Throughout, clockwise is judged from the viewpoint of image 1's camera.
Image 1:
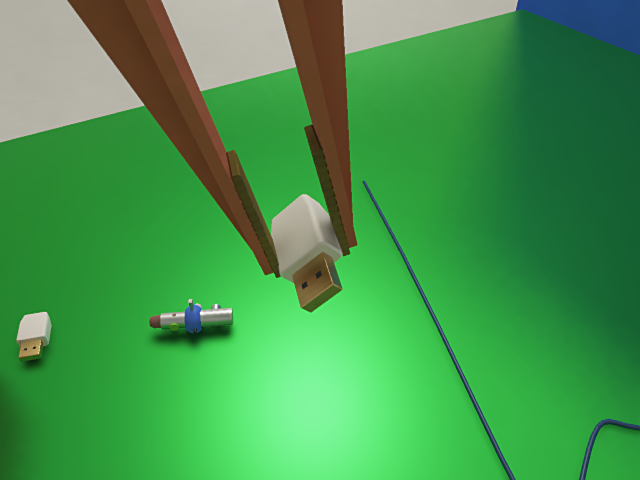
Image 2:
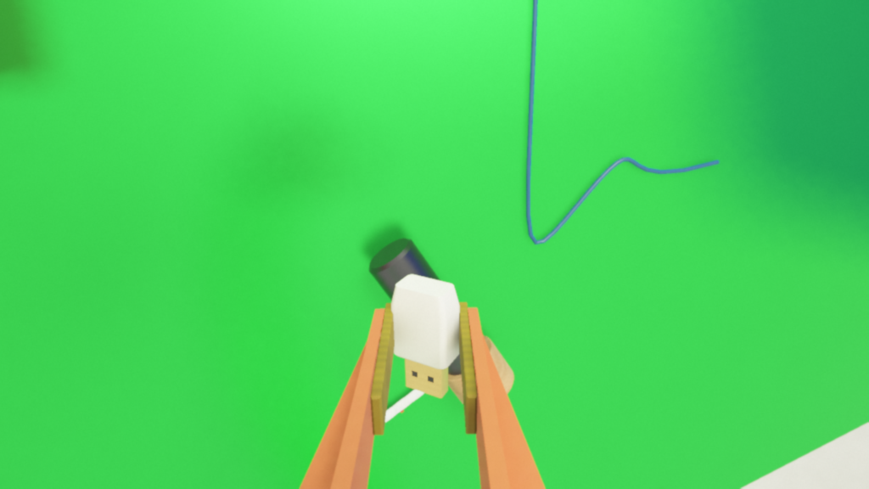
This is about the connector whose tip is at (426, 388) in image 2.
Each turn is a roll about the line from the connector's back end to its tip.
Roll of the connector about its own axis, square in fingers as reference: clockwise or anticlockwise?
Anticlockwise
